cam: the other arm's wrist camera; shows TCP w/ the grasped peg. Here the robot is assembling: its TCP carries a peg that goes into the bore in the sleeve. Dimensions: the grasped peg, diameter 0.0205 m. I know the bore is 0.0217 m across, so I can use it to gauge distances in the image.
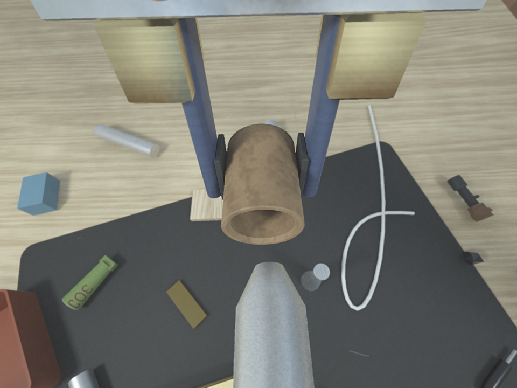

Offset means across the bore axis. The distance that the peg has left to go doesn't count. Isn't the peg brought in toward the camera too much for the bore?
No
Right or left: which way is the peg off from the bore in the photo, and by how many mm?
Right, 1.7 mm
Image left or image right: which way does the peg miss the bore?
Image right
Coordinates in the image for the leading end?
(269, 266)
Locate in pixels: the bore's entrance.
(262, 228)
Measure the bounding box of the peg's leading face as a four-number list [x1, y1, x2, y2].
[255, 261, 282, 271]
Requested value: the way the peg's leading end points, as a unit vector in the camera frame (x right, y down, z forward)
[-0.01, -0.82, 0.57]
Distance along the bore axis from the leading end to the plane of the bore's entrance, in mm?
11.5 mm
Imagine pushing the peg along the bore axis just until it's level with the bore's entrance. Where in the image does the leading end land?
(267, 234)
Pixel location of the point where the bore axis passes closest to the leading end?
(263, 262)
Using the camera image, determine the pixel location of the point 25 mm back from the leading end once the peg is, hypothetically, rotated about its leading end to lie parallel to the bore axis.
(272, 358)
